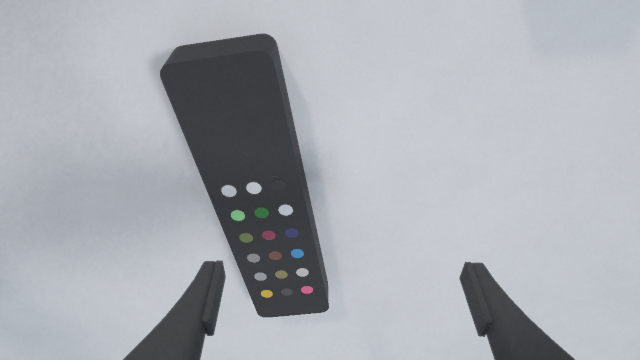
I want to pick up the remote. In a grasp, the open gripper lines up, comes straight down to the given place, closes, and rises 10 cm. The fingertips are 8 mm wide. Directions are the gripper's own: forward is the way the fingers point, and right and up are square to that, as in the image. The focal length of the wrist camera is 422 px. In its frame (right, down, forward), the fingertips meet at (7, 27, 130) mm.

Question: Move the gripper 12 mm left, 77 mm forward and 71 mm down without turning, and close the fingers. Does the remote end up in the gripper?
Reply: No.
